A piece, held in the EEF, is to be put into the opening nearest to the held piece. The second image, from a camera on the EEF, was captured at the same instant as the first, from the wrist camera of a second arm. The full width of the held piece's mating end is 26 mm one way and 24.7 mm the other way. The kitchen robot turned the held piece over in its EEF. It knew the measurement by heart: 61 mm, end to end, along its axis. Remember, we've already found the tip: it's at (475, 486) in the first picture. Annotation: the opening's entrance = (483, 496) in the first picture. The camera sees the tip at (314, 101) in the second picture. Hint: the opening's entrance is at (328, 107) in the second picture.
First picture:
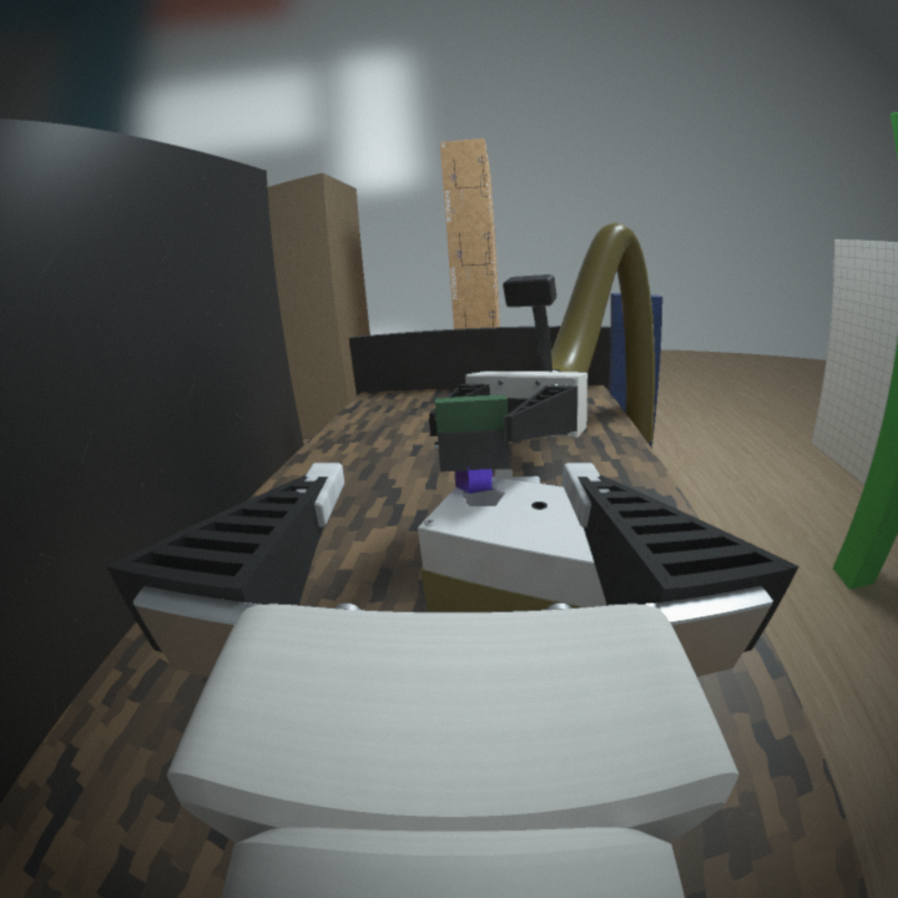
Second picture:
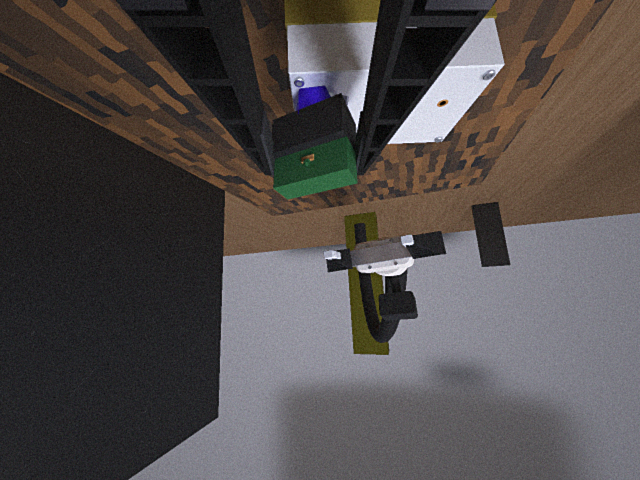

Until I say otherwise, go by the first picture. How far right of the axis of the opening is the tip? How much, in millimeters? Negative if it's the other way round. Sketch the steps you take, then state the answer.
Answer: Tip at (475, 486), opening at (483, 496)
Gap along the axis ≈ 1.5 mm
Pushed straight in, it lands at (475, 488)
Its miss has a component of 7.4 px left
Scale that way ≈ 1.48 px/mm
Offset = 7.4 / 1.48 = 5.0 mm
Answer: -5.0
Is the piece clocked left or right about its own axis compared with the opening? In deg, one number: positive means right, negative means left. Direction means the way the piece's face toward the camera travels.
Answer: 25
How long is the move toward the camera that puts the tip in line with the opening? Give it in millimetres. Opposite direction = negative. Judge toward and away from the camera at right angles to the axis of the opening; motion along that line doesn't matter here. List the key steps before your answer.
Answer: The first picture: tip at (475, 486), opening at (483, 496)
The second picture: tip at (314, 101), opening at (328, 107)
Let g be the gap along the axis, d the offset away from the first picture's camera, and s the offset to the right in the first picture
s ≈ -5.0 mm
In the first picture it looks 6.9 mm out along the axis: 0.86 g + 0.5 d + 0.01 s = 6.9
In the second picture it looks -4.3 mm out along the axis: 0.78 g - 0.59 d - 0.21 s = -4.3
Solving: g = 1.6 mm, d = 11.2 mm
Answer: 11.2
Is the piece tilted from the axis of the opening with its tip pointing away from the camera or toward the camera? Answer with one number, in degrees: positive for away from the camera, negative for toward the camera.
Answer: -7
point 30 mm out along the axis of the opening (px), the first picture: (481, 455)
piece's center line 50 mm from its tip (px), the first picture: (471, 415)
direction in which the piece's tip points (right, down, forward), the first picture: [0.06, 0.96, 0.29]
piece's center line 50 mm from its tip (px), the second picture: (314, 169)
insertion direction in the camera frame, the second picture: [-0.05, -0.98, 0.20]
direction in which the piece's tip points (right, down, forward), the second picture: [0.00, -0.95, 0.31]
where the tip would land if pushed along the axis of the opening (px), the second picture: (314, 99)
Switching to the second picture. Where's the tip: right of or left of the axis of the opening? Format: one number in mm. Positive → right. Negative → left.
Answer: -8.6
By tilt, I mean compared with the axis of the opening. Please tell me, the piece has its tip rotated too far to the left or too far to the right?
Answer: Too far to the right.
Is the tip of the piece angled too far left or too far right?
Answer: Too far right
